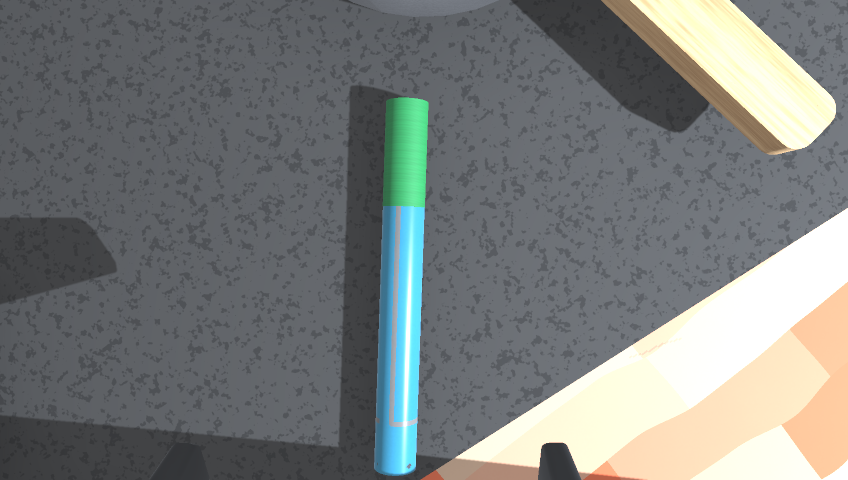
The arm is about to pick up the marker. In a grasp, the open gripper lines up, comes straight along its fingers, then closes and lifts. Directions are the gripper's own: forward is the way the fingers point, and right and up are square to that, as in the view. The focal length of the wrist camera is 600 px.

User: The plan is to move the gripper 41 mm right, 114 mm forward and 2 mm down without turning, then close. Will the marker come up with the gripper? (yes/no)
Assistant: no

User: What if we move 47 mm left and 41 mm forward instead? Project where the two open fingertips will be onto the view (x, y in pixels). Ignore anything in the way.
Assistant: (86, 339) and (345, 338)

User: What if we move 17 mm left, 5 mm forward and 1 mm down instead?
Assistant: (136, 448) and (457, 447)

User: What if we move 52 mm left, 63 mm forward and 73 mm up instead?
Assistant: (19, 54) and (309, 49)

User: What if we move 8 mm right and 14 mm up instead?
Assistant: (229, 417) and (584, 416)

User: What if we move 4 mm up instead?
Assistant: (201, 450) and (541, 449)
